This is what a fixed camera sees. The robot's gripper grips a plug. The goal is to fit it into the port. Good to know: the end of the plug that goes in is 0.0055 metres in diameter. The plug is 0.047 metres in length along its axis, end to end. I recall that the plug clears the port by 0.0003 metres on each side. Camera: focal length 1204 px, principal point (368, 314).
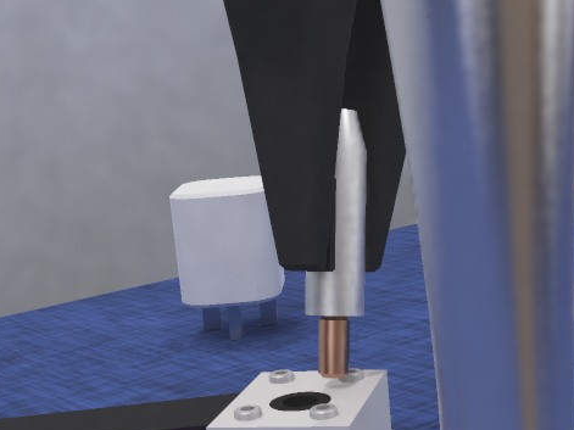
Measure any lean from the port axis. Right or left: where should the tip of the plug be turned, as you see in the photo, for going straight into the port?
right

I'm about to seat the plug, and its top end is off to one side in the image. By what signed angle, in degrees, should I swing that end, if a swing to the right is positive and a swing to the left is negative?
-6°

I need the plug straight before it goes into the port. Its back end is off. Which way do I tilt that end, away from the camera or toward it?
Toward the camera.

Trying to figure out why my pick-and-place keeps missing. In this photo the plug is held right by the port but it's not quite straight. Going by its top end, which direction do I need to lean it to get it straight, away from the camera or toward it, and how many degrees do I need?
Toward the camera, 11°

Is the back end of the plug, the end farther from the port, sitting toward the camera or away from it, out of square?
Away from it

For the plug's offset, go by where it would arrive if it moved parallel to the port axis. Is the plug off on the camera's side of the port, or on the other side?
the other side

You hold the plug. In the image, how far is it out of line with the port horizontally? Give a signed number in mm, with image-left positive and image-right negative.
-6.2 mm
